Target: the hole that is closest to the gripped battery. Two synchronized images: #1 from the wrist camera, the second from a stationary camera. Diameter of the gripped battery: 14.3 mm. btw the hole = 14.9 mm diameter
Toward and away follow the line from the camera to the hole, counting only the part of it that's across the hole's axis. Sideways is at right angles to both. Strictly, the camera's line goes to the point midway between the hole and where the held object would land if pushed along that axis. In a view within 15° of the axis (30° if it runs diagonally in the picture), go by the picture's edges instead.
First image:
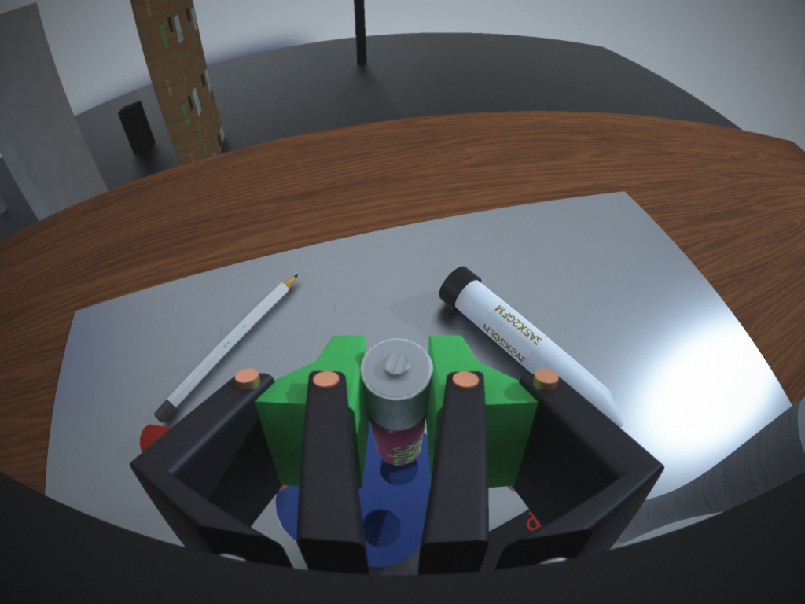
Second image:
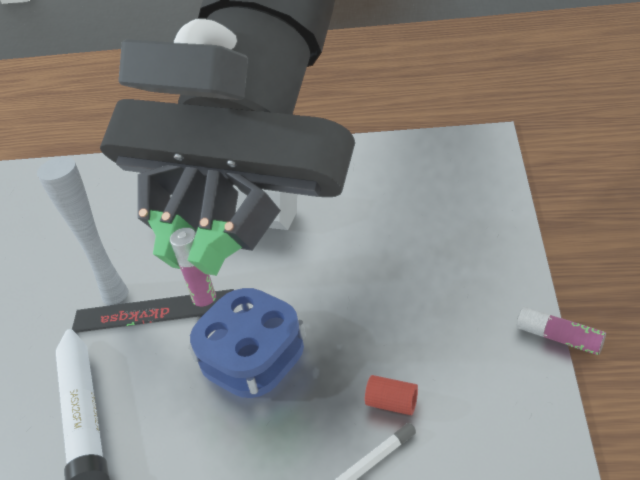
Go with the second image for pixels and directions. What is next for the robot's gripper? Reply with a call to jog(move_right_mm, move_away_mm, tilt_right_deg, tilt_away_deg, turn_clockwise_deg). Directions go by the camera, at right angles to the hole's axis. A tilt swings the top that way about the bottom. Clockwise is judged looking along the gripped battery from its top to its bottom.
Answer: jog(0.3, -0.1, 0, 0, 0)
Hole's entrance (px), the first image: [398, 467]
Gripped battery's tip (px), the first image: [398, 443]
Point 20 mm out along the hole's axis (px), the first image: [398, 453]
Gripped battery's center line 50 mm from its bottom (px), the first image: [396, 367]
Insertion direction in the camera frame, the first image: [0.00, 0.63, 0.78]
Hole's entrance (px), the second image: [216, 331]
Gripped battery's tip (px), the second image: [204, 297]
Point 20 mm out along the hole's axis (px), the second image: [209, 309]
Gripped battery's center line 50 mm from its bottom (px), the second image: [182, 236]
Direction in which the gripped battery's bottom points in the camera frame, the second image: [0.13, 0.73, 0.67]
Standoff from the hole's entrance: 30.7 mm
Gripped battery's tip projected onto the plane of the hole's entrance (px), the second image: [216, 331]
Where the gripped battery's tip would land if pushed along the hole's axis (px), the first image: [399, 466]
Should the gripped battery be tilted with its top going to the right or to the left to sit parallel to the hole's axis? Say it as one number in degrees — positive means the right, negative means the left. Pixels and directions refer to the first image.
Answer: 0
